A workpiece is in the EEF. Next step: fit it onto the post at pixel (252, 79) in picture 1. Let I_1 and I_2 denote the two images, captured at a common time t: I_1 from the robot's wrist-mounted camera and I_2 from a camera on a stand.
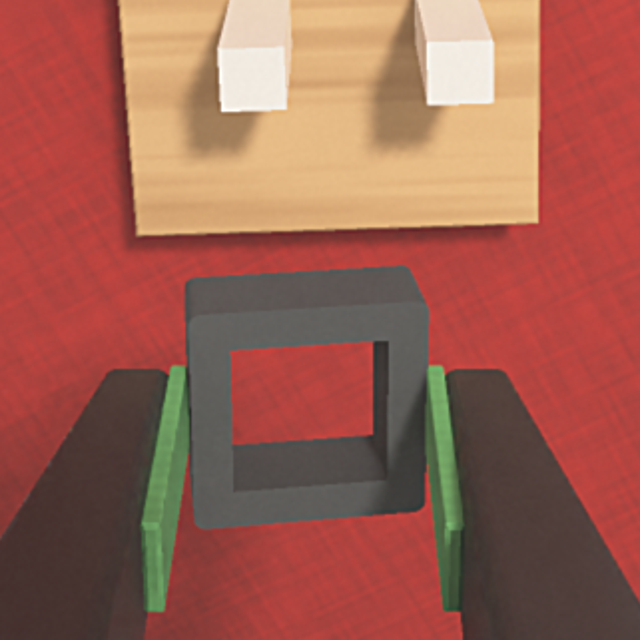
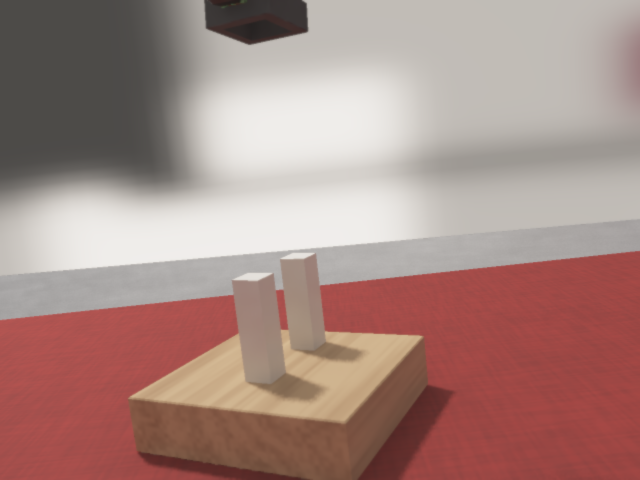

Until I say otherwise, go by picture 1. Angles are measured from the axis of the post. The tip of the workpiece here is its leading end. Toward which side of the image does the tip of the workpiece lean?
Left
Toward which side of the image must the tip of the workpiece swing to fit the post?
Right
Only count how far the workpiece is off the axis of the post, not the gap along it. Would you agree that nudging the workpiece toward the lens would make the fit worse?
No
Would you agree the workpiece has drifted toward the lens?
No
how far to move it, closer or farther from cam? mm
closer, 8 mm
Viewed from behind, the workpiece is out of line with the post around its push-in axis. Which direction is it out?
Clockwise
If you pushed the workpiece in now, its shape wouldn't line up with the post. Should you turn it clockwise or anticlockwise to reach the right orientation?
Turn it anticlockwise.
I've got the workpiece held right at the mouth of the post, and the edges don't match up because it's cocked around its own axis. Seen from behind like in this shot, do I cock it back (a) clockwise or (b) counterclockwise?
b
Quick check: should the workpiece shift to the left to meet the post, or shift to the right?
It should shift to the left.
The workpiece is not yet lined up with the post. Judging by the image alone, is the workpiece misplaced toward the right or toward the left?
Toward the right
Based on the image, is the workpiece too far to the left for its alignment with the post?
No
